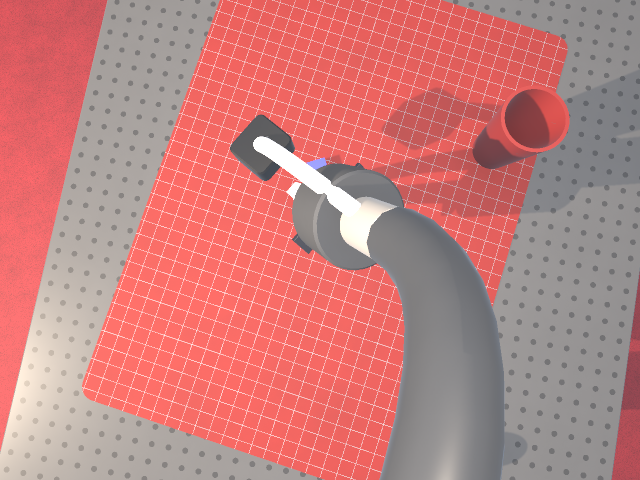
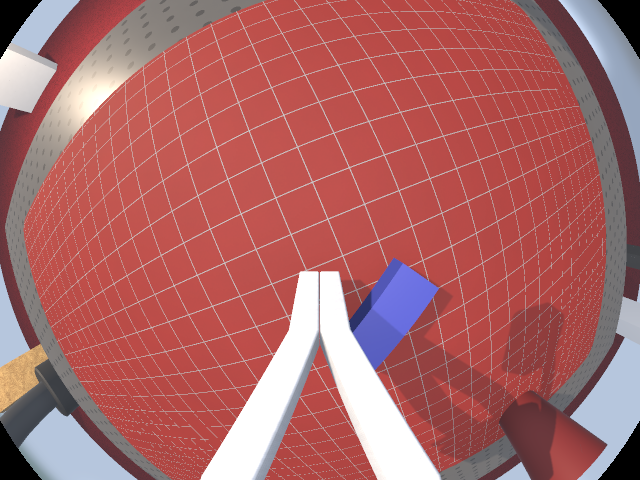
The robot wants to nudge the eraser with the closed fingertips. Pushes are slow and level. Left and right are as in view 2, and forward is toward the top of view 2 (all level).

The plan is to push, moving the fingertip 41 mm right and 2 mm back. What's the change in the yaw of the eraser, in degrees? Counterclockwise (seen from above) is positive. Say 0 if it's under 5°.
-41

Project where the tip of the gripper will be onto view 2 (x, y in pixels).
(414, 284)

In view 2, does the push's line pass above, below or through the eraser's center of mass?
Above it
